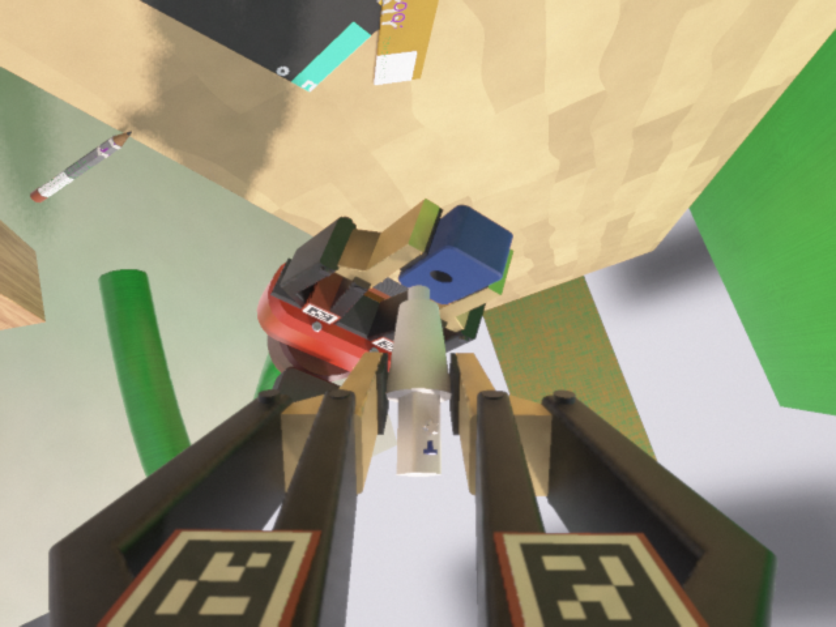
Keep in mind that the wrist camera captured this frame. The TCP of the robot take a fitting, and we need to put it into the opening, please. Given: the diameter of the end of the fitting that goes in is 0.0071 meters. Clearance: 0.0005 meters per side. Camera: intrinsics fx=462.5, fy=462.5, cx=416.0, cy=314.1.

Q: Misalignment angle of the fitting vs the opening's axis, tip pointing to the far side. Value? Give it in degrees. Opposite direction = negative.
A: 2
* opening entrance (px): (441, 276)
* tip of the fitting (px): (419, 290)
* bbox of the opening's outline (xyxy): [429, 270, 452, 283]
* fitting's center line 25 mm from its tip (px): (418, 363)
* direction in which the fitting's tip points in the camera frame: [0.00, -0.92, 0.39]
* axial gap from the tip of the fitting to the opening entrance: 8 mm
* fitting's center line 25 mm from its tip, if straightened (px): (394, 360)
